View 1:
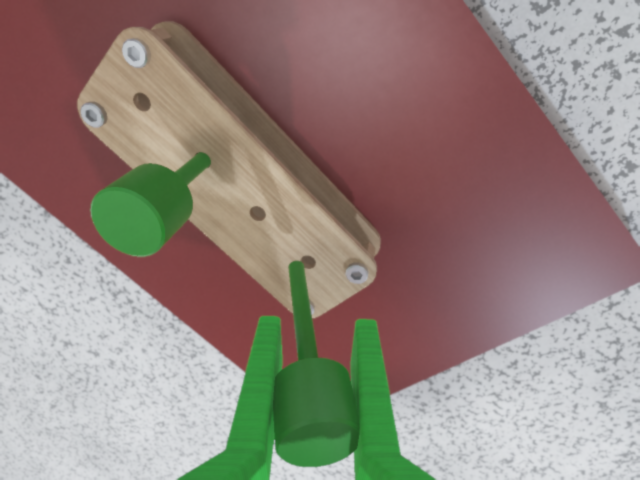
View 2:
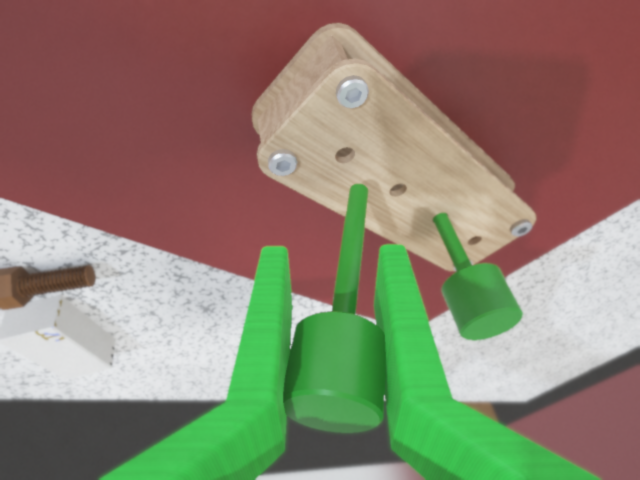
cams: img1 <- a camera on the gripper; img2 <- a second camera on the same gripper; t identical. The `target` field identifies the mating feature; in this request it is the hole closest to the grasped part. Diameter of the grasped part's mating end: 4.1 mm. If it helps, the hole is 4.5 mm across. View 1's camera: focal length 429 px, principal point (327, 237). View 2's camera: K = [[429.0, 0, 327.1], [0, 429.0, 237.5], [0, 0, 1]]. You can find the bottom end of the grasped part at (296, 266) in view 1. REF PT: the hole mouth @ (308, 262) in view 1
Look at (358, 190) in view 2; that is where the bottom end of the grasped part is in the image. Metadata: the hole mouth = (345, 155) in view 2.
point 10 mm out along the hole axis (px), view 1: (299, 283)
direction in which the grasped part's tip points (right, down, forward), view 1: [-0.14, -0.57, 0.81]
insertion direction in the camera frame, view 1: [0.18, -0.51, 0.84]
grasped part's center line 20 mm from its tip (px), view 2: (349, 262)
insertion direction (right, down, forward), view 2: [-0.19, -0.76, 0.62]
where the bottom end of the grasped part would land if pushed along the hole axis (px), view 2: (350, 166)
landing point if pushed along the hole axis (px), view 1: (303, 250)
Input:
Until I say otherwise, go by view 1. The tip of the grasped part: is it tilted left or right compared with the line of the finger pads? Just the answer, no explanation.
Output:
left
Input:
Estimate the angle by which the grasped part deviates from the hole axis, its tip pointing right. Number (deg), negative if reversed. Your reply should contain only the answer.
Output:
-18.7
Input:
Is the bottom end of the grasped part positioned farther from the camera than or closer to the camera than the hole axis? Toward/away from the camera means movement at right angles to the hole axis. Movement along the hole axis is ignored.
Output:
closer
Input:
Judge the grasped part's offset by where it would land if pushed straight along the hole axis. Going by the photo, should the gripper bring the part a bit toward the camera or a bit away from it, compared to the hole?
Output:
A bit away from the camera, 3.0 mm.
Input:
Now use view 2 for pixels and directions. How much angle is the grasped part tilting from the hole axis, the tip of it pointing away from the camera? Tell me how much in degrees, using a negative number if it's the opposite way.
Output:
8.6
